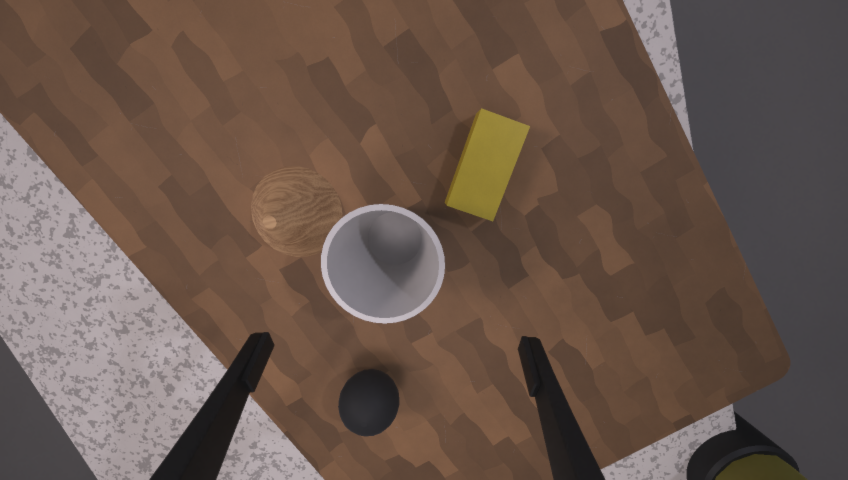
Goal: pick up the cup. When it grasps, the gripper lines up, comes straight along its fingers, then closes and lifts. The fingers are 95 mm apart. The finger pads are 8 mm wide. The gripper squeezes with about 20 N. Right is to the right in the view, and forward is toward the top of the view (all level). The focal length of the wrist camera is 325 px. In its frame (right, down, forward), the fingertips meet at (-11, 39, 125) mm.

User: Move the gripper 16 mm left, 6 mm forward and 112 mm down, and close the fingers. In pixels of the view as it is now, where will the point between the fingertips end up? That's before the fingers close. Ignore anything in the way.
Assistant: (386, 252)

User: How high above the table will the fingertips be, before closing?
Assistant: 41 mm

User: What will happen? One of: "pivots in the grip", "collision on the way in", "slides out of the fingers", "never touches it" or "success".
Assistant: success

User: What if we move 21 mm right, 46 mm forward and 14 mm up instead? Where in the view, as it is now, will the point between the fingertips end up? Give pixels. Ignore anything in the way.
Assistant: (455, 228)

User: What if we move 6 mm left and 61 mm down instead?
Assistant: (394, 285)

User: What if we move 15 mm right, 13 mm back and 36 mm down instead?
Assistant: (431, 326)

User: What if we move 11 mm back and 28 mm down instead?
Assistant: (401, 331)

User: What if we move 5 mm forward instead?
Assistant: (395, 328)

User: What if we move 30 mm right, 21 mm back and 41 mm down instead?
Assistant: (460, 336)

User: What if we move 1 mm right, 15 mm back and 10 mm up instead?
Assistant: (395, 390)

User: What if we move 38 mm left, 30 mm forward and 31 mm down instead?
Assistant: (316, 245)
